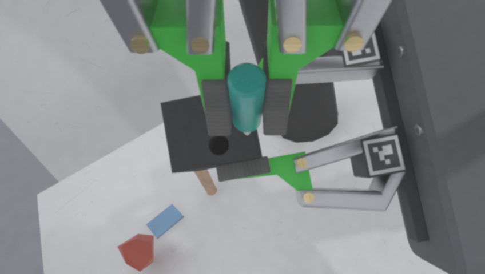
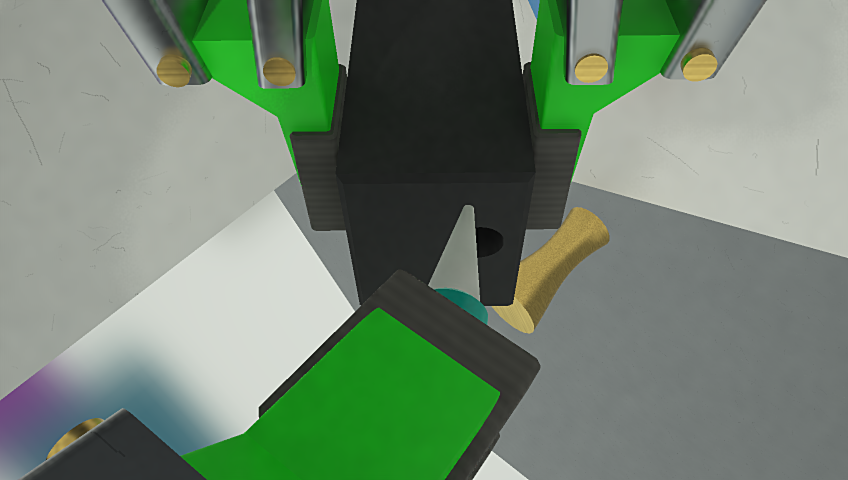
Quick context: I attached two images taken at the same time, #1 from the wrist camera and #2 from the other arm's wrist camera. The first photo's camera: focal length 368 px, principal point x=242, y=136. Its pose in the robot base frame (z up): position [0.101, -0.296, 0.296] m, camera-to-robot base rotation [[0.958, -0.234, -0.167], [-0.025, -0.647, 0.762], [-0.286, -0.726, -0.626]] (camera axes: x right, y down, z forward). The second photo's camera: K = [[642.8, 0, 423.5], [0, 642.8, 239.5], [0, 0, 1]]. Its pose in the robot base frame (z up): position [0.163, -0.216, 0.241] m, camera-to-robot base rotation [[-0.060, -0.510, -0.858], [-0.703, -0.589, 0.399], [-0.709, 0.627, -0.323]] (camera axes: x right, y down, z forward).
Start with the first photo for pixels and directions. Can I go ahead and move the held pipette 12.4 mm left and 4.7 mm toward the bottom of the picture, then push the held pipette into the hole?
Not yet. Tilt the held pipette's tail end 3.2 deg left and 10.3 deg toward the bottom of the picture, pivoting on its tip. Then make that move, and slide it straight in.

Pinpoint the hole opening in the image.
x=218, y=145

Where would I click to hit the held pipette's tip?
x=247, y=133

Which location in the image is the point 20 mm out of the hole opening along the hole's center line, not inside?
x=211, y=142

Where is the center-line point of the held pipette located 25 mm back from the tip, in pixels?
x=246, y=114

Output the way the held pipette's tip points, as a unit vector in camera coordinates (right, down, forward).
[0.01, 0.25, 0.97]

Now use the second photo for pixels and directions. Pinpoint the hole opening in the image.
x=478, y=242

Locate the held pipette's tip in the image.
x=468, y=208

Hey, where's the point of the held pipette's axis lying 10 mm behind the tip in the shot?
x=460, y=255

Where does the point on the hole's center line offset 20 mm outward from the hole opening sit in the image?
x=484, y=343

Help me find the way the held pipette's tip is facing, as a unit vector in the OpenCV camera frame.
[0.17, -0.73, 0.66]

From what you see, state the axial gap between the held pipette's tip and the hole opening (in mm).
3.1

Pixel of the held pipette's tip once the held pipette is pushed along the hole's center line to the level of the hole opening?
x=468, y=194

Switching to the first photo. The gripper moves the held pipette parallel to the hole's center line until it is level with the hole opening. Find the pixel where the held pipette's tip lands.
x=247, y=134

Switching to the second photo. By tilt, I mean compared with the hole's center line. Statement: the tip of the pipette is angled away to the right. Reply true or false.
true

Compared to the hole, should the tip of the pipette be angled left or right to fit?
Left.

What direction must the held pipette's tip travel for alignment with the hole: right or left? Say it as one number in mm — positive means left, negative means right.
-1.4

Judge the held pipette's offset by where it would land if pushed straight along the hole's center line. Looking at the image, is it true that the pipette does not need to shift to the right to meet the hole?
No

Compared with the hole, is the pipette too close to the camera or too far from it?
Too close

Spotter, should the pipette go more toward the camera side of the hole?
No
